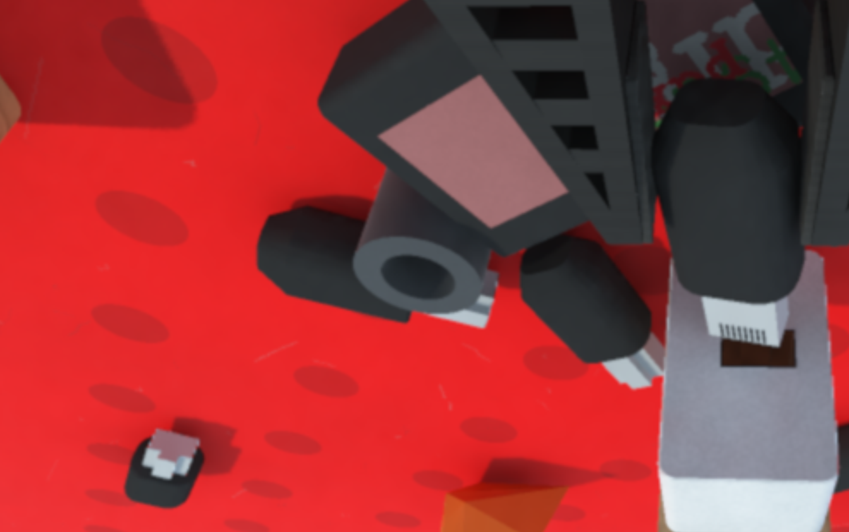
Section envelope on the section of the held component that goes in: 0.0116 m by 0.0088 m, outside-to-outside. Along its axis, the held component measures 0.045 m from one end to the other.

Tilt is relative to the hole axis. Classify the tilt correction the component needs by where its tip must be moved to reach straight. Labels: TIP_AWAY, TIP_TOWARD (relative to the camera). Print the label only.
TIP_AWAY
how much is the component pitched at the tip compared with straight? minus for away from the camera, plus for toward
+2°
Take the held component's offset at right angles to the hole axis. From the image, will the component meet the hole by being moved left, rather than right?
No
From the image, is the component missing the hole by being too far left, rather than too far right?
Yes
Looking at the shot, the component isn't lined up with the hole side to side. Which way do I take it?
Right
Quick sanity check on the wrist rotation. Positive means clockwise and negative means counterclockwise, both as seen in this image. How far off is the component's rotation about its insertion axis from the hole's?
15°
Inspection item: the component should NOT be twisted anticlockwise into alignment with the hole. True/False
False
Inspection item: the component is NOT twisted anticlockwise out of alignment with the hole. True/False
True
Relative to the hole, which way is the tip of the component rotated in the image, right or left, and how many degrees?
Right, 7 degrees
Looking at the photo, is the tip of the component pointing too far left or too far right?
It's pointing too far right.
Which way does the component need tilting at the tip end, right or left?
Left
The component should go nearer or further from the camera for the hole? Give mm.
Nearer, 0.7 mm.
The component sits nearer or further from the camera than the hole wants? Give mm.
Further, 0.7 mm.
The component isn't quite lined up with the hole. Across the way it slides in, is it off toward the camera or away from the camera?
away
